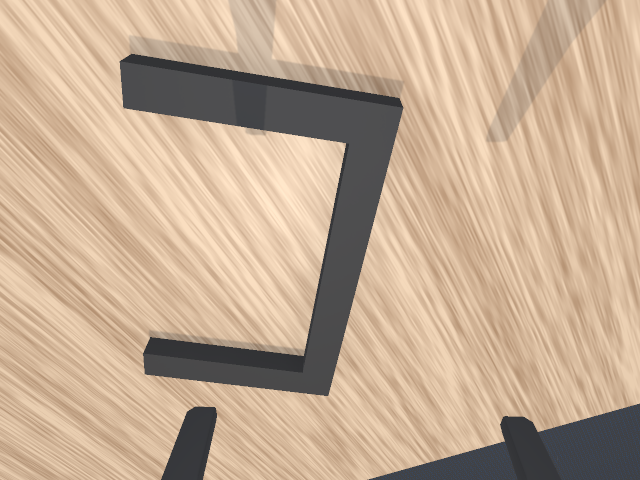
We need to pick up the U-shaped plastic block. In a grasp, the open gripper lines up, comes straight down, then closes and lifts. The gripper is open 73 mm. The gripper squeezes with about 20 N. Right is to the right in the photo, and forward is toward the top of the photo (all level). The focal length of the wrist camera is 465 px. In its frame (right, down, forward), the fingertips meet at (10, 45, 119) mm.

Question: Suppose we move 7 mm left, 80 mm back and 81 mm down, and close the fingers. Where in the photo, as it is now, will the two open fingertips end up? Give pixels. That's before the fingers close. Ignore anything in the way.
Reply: (256, 371) and (403, 376)

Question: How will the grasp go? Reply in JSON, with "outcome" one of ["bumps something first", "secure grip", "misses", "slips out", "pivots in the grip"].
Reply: {"outcome": "bumps something first"}
